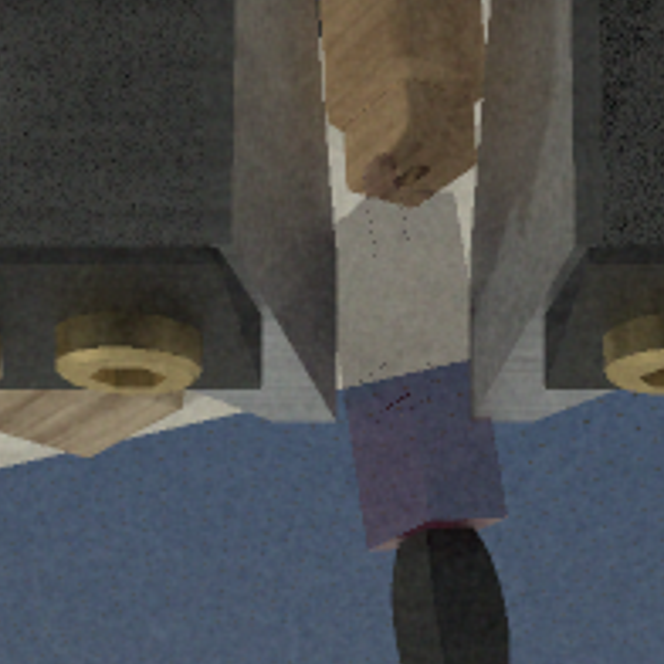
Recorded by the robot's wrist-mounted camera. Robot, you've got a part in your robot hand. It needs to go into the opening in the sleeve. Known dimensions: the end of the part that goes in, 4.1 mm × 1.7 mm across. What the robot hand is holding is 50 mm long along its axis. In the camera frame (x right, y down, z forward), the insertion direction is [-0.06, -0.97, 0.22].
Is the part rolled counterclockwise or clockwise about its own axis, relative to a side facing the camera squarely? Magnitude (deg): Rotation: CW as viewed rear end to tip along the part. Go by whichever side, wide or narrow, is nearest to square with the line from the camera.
Can't tell exactly from this view: probably between 55 deg clockwise and 20 deg clockwise. A closer look or another angle would help.
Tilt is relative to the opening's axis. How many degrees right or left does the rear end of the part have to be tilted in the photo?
5° left.
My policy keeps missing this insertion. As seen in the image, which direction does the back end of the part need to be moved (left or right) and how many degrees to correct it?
Left, 5 degrees
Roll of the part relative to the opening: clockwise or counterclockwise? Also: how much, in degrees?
Unclear from this view: probably between 3 deg clockwise and 32 deg counterclockwise. A closer look or another angle would help.
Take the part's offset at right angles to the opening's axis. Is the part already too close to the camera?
Yes
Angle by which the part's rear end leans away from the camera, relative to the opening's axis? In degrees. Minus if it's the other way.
4
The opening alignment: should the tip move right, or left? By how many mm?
3.0 mm right
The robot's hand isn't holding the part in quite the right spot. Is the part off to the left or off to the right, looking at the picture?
It's off to the left.
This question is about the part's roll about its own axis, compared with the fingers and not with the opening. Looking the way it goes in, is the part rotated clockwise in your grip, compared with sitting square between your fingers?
Yes
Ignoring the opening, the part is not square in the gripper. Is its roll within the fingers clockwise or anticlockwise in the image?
Clockwise
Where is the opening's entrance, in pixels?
(411, 176)
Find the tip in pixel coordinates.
(377, 161)
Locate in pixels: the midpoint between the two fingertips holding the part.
(403, 344)
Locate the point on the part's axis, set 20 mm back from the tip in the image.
(411, 378)
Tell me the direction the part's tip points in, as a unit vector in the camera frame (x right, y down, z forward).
[-0.15, -0.98, 0.14]
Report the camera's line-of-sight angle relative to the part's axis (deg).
66
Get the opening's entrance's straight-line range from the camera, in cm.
14.4 cm
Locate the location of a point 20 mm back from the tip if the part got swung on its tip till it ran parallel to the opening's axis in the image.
(391, 374)
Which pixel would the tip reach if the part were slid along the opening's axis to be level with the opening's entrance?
(377, 153)
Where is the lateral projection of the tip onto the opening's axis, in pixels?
(412, 184)
